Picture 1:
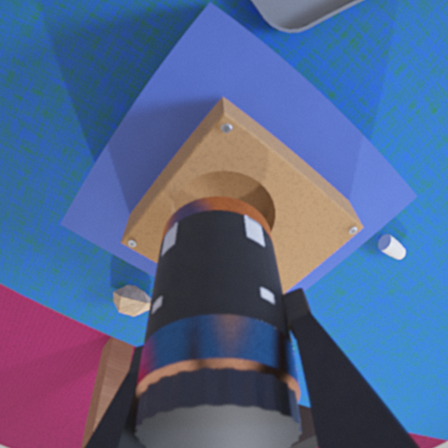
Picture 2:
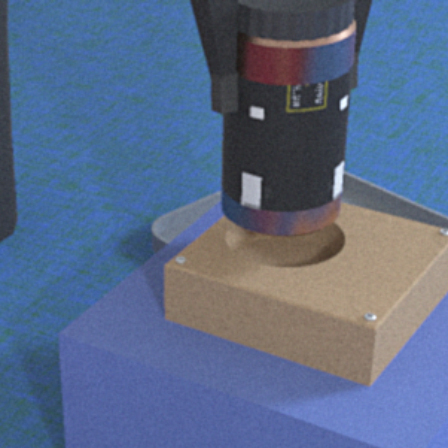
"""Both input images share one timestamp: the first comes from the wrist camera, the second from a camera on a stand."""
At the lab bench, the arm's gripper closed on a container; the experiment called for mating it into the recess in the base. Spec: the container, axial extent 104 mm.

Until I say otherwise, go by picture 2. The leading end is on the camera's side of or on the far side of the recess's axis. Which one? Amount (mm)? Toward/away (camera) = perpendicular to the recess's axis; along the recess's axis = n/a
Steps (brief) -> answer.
Picture 2: leading end at (280, 209), recess at (285, 237)
Picture 1: leading end at (216, 241), recess at (223, 218)
Let g be the gap along the axis, d the offset away from picture 2's camera, and s the offset to the right in picture 2
s ≈ -3.0 mm
In picture 2 it looks 12.6 mm out along the axis: 0.87 g + 0.49 d = 12.6
In picture 1 it looks 11.8 mm out along the axis: 0.56 g - 0.8 d + 0.22 s = 11.8
Solving: g = 16.7 mm, d = -3.9 mm
Answer: Camera's side, 3.9 mm
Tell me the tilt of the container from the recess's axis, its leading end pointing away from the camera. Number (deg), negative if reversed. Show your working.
If it were straight, the container would be seen about 62° from end-on
It's seen about 62° from end-on
Its tail end leans 62 - 62 = 0°
Answer: 0
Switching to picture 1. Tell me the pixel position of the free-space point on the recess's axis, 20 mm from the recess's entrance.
(224, 240)
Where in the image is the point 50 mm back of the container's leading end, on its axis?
(217, 315)
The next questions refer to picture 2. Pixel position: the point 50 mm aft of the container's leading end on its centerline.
(285, 110)
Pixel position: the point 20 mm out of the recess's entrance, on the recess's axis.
(287, 199)
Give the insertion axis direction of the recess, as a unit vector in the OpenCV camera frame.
[0.04, 0.82, 0.57]
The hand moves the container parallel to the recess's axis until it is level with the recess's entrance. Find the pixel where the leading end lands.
(278, 240)
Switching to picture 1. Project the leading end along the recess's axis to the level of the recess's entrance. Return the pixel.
(216, 223)
